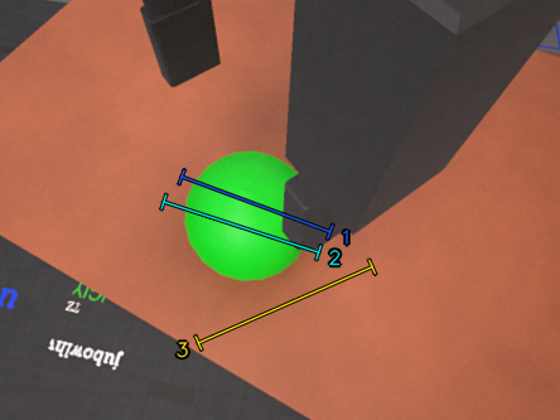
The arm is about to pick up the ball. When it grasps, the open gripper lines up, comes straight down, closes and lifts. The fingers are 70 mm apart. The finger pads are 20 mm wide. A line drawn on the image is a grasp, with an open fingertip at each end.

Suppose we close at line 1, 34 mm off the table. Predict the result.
It's held firmly, and lifts cleanly.
